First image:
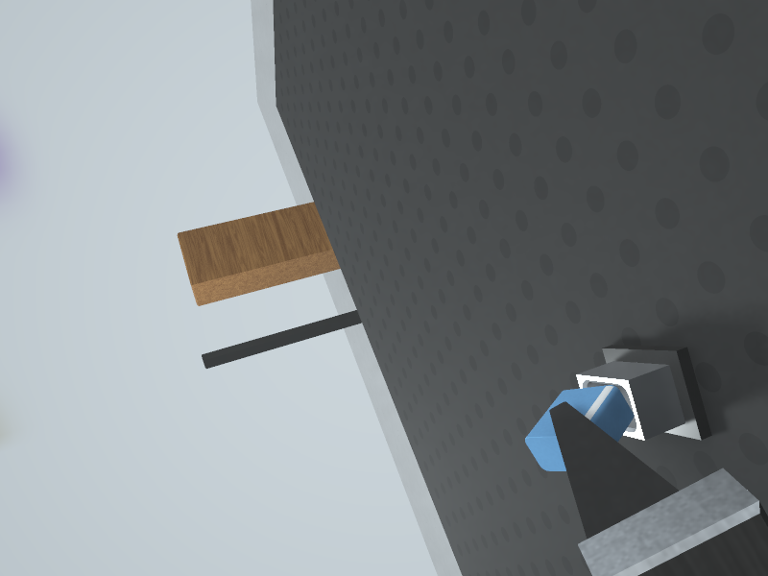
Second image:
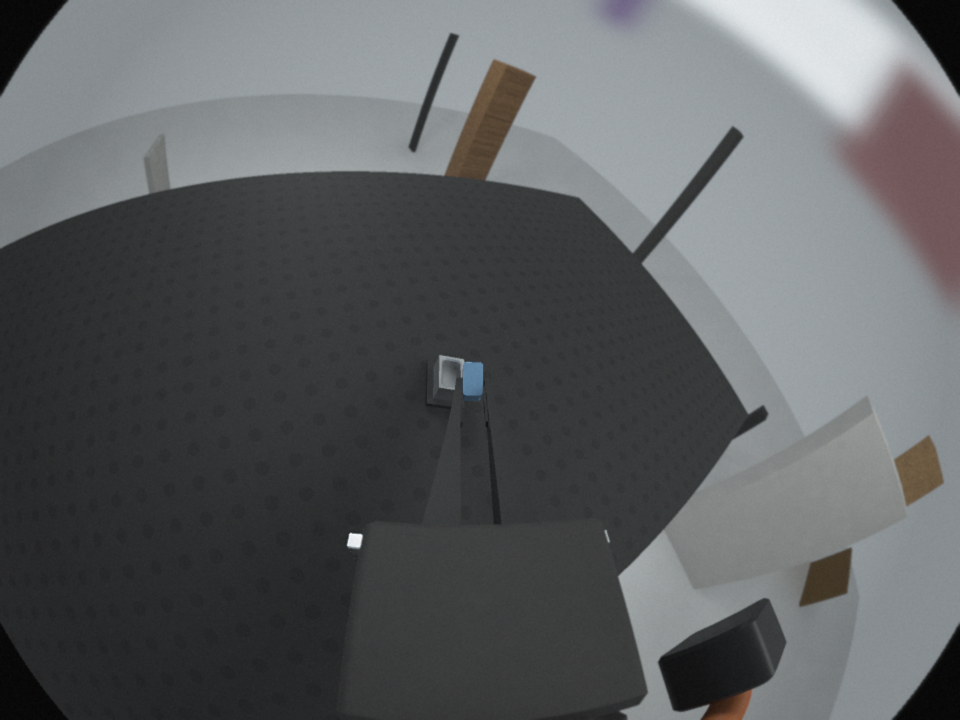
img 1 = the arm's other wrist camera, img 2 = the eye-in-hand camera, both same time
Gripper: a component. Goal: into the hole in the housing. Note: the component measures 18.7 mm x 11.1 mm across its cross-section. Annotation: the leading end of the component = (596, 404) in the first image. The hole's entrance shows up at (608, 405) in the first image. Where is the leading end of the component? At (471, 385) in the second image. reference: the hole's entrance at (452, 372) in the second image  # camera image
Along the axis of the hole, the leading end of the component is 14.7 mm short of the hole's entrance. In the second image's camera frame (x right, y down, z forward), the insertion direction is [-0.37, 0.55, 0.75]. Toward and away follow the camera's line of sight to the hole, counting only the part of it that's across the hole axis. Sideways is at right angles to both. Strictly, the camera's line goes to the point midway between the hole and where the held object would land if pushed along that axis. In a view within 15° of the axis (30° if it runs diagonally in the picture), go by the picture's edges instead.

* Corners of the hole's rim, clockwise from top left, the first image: (582, 382), (624, 387), (636, 430), (593, 420)
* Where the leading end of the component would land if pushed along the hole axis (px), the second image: (463, 397)

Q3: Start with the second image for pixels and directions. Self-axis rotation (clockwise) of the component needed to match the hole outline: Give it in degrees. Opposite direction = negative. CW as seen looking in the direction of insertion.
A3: 1

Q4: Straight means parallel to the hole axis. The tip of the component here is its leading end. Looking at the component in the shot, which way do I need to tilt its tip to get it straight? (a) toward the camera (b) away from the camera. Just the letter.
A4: a
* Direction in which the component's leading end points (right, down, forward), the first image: [0.64, -0.50, 0.58]
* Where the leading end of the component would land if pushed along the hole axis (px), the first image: (640, 387)

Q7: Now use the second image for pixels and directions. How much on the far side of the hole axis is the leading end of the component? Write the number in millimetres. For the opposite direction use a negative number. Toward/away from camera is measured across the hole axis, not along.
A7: -12
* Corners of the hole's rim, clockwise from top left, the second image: (442, 358), (460, 361), (461, 387), (442, 384)
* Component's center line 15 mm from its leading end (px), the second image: (472, 380)
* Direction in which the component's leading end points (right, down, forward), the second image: [-0.07, 0.26, 0.96]
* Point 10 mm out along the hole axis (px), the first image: (580, 415)

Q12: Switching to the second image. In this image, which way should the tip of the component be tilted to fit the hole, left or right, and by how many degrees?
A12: Left, 6 degrees

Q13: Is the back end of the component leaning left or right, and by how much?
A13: Left, 6°

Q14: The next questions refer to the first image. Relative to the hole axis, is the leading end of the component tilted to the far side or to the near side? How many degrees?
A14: 15 deg to the far side

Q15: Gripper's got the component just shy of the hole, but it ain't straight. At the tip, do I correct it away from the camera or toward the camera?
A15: Toward
